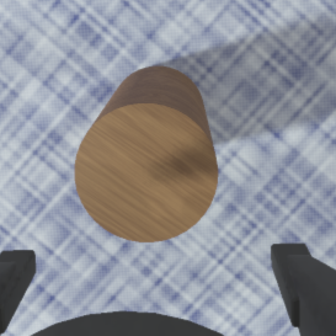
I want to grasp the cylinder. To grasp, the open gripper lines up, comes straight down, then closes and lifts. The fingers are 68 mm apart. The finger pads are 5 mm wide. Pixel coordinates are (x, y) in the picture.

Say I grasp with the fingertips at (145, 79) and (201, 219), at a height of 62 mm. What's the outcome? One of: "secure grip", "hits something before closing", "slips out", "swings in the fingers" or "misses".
secure grip
